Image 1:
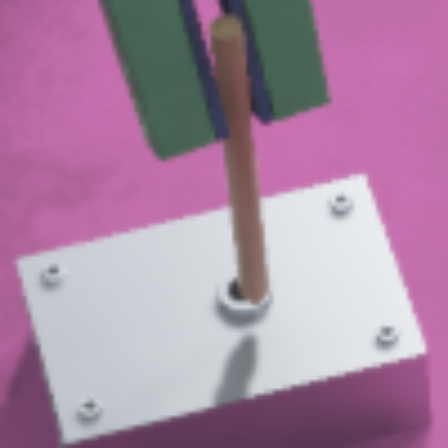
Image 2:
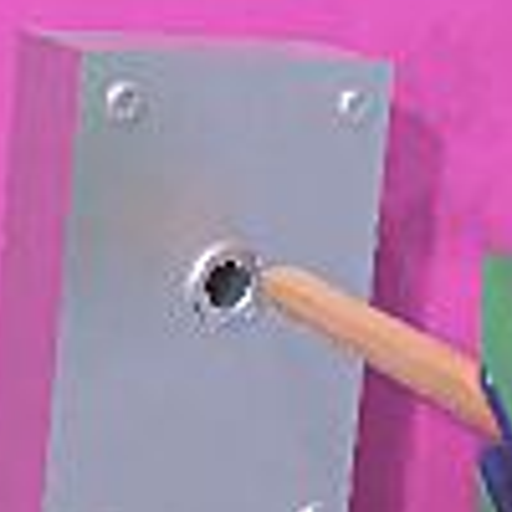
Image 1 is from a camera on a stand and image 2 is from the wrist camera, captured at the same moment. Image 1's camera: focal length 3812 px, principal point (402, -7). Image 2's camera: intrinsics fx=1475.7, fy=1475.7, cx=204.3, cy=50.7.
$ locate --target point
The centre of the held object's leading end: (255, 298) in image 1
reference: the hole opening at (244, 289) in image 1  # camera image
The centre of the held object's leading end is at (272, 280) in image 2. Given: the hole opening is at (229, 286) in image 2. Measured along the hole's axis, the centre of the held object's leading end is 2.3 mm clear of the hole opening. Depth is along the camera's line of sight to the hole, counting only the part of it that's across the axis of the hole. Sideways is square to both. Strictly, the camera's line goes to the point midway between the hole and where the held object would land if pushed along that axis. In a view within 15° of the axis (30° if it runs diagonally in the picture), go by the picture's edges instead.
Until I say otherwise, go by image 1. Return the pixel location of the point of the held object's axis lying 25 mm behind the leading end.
(245, 205)
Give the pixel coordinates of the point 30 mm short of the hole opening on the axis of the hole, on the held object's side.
(230, 178)
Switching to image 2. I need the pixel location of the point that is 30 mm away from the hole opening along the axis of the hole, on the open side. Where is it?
(368, 368)
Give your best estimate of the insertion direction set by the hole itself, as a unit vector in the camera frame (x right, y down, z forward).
[-0.44, -0.13, 0.89]
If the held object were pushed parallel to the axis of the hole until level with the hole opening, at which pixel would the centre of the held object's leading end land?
(263, 275)
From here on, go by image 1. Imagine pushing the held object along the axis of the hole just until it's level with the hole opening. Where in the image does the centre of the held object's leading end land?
(256, 306)
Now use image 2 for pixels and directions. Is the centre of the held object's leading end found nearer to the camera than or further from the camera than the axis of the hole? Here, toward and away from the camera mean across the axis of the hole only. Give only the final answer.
further
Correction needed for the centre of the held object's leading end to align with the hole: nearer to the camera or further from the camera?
nearer
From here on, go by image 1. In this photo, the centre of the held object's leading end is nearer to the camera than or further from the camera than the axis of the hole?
nearer
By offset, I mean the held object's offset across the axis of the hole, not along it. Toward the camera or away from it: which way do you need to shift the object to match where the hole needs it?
Away
